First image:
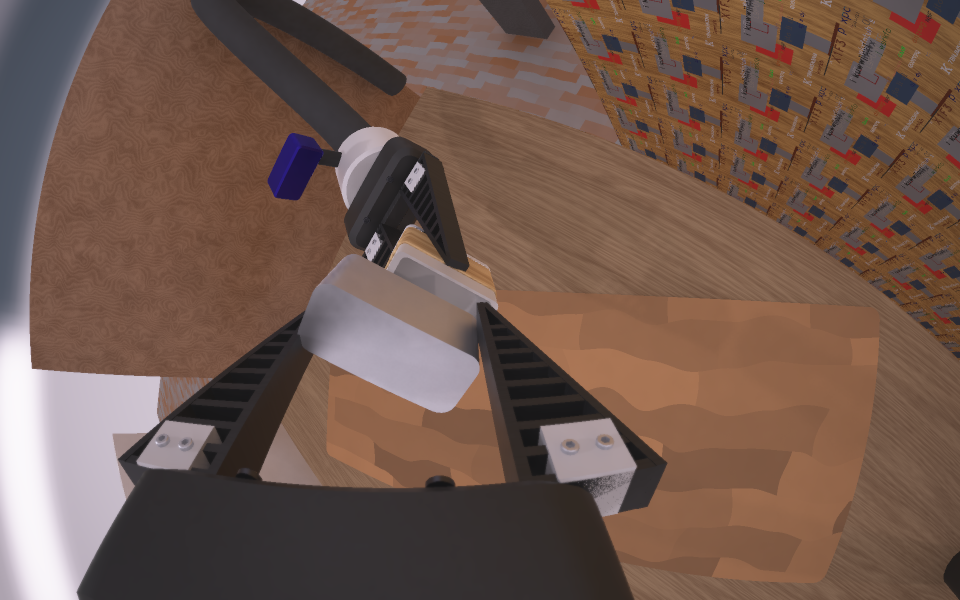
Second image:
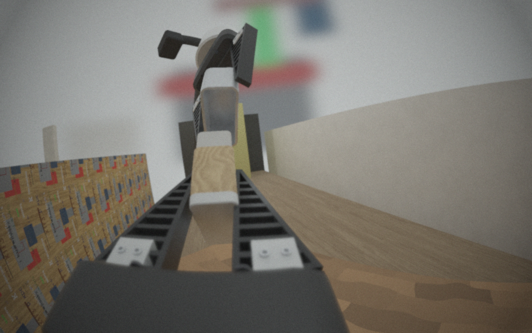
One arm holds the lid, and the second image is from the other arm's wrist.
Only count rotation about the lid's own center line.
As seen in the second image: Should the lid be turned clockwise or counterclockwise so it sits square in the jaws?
clockwise
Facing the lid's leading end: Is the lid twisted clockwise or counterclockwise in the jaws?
counterclockwise
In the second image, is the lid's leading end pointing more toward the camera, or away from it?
toward
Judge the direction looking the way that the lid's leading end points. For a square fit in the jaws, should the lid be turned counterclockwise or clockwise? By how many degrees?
30° counterclockwise
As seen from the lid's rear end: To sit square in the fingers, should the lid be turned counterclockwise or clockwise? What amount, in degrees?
30° counterclockwise
